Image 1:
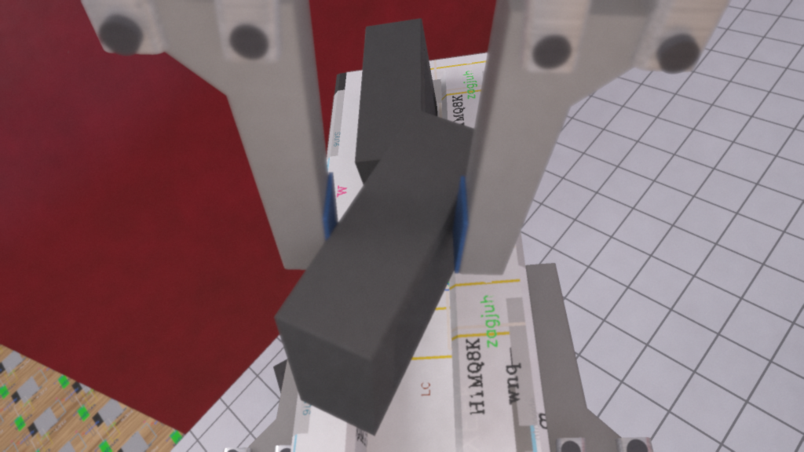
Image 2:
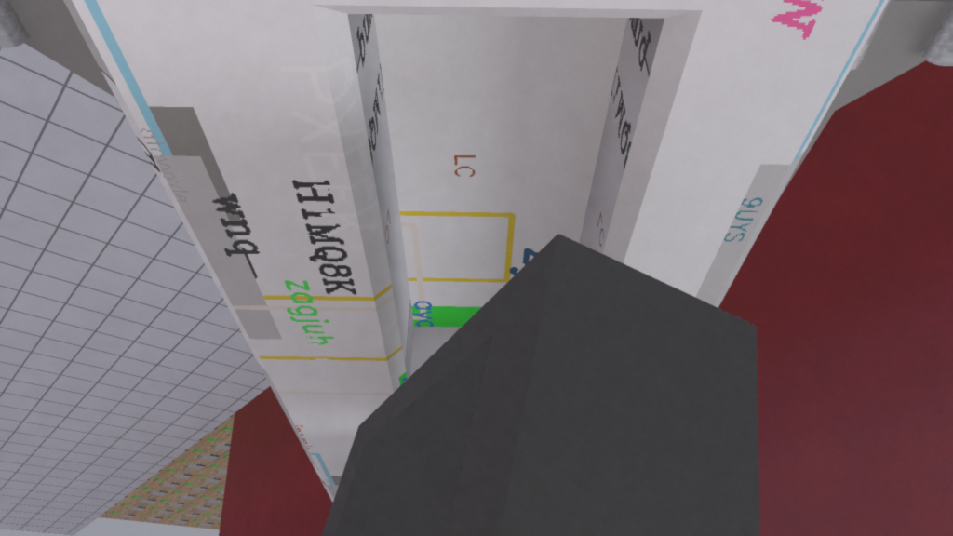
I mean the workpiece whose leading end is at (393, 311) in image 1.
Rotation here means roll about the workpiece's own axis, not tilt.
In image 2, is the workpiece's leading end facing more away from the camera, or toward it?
away
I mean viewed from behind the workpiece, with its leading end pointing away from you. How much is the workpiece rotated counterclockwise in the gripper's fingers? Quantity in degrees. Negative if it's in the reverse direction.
-24
